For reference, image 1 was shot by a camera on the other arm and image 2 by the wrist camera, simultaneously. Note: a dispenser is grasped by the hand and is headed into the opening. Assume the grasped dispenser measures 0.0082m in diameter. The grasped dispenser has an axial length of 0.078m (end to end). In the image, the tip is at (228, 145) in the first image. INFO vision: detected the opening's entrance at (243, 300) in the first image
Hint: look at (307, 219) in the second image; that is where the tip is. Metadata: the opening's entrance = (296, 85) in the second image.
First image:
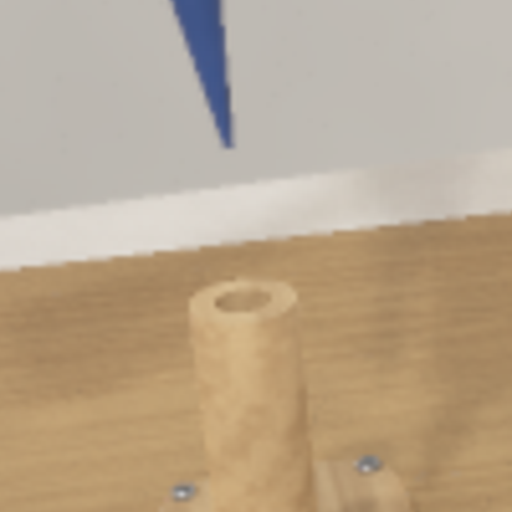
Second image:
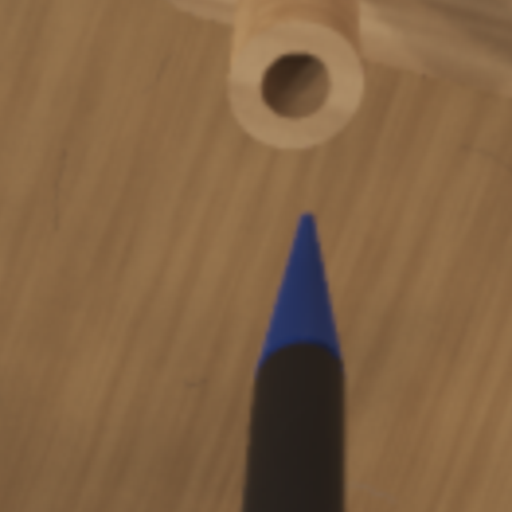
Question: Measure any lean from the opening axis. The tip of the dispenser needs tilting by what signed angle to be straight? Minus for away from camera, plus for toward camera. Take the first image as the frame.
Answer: +4°
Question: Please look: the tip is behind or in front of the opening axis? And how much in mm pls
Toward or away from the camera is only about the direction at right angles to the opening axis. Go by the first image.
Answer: Behind, 1.7 mm
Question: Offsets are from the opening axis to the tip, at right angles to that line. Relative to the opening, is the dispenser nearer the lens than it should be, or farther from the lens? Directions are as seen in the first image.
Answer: Farther
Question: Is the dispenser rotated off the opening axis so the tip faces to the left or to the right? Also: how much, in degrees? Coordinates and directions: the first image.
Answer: Right, 6 degrees
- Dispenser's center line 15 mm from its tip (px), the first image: (207, 50)
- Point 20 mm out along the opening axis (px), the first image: (229, 176)
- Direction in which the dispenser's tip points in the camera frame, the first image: [0.15, 0.86, 0.48]
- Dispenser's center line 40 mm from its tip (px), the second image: (294, 485)
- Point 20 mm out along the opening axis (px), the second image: (294, 187)
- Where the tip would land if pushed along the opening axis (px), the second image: (307, 92)
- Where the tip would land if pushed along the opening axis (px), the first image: (245, 296)
